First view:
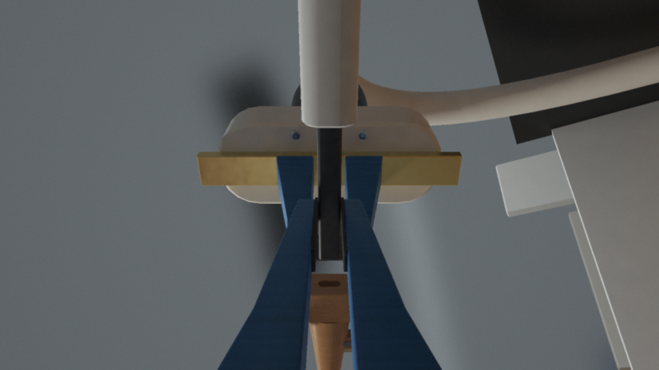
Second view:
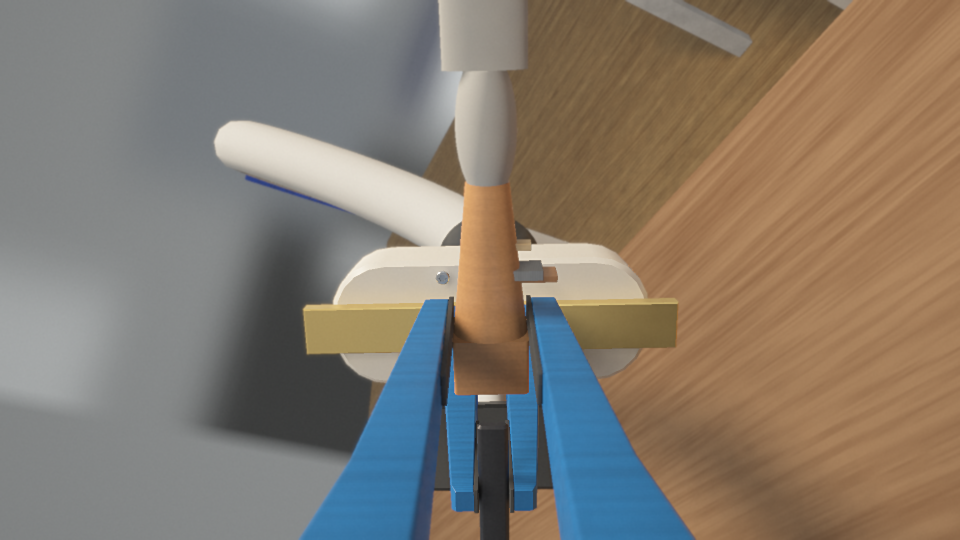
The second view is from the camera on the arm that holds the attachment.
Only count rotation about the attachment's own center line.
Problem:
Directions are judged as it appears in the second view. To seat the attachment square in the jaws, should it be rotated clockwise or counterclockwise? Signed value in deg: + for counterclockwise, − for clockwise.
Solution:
0
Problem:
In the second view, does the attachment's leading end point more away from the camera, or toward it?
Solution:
Away
